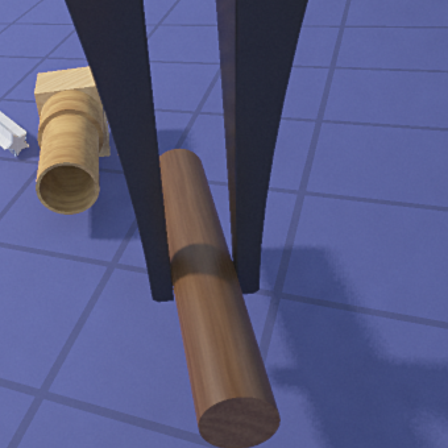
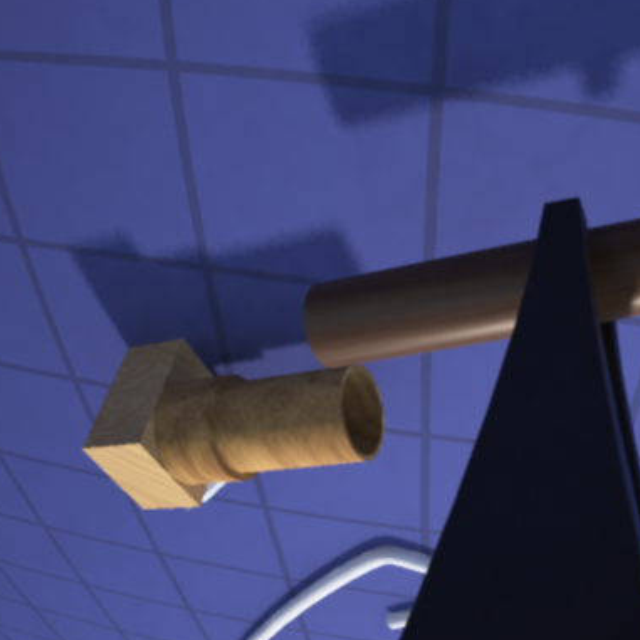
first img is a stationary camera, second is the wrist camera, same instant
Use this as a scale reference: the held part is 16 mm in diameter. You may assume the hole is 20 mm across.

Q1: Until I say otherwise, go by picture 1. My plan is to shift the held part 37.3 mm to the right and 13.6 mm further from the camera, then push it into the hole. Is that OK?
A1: Not yet. That move goes the wrong way. Shift the held part 37.3 mm to the left and 13.6 mm further from the camera. Then slide it straight in.
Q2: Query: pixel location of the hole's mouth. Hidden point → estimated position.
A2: (67, 189)
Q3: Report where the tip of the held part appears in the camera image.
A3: (177, 170)
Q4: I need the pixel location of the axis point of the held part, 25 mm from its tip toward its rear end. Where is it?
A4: (189, 216)
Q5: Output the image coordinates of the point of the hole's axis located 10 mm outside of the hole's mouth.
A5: (66, 205)
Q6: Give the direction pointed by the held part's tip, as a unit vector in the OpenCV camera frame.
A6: [0.00, -0.50, 0.86]
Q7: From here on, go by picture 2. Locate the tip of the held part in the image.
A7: (325, 325)
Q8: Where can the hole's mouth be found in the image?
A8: (363, 412)
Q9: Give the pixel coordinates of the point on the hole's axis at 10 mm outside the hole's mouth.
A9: (402, 407)
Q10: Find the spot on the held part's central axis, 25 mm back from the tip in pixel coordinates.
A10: (448, 302)
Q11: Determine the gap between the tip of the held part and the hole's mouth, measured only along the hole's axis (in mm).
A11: 12.6 mm
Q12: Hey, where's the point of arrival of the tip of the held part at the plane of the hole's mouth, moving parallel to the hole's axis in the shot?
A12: (269, 335)
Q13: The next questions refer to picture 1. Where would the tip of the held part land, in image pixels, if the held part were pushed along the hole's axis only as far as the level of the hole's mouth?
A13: (173, 149)
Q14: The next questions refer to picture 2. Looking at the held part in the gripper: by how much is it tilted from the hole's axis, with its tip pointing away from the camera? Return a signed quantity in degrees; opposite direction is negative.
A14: 1
